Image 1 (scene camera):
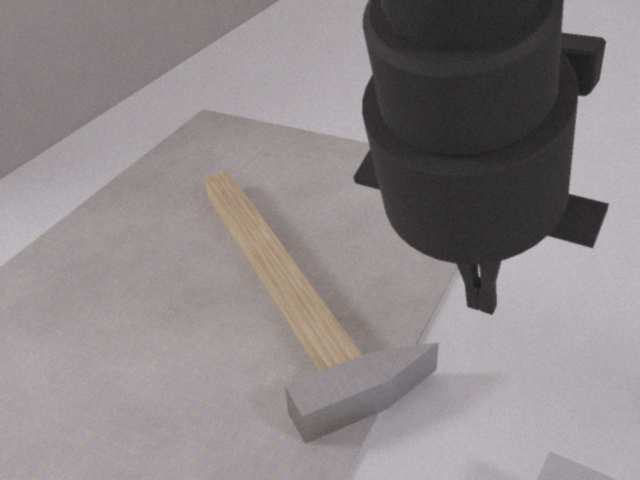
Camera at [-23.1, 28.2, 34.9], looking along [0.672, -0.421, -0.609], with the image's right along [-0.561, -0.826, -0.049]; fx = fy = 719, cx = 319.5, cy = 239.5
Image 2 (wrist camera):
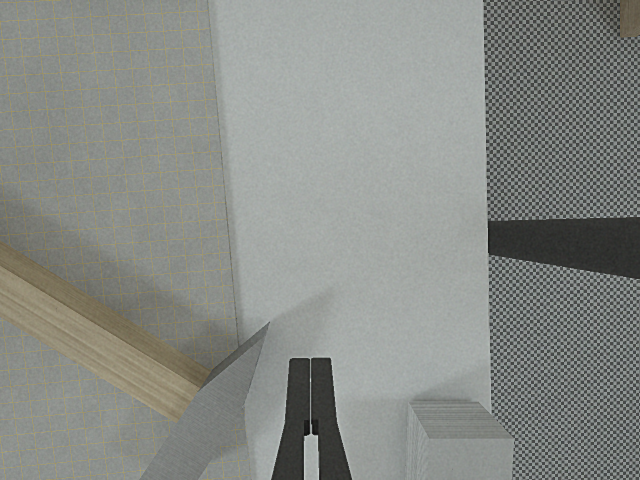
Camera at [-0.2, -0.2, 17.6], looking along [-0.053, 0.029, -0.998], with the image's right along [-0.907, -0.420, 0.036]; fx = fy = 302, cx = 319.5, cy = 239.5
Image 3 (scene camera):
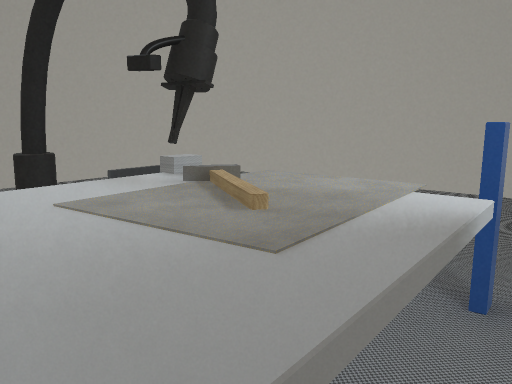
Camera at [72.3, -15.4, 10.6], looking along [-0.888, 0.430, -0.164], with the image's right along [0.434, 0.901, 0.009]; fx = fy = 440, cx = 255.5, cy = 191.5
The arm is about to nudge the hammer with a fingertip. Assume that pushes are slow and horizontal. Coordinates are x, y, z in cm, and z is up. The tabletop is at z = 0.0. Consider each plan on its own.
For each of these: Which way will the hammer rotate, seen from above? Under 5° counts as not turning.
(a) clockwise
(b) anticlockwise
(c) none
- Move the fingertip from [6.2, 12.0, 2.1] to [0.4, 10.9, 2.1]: c
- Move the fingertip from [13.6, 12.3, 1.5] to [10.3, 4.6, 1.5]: a
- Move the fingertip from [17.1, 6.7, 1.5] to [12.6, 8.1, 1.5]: c
